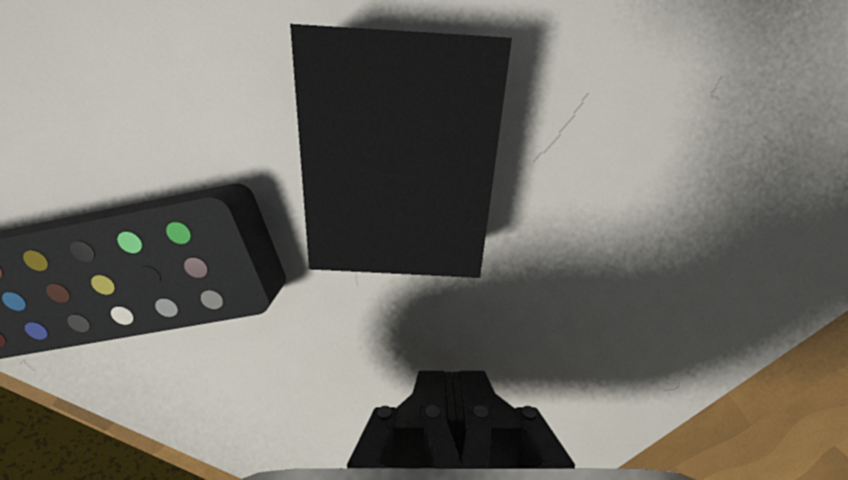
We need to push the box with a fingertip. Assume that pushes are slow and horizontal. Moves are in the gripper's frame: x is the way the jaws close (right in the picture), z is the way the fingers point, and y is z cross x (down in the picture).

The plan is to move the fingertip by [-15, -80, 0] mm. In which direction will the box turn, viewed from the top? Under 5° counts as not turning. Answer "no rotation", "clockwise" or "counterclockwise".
no rotation

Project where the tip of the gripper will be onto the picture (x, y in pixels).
[408, 187]
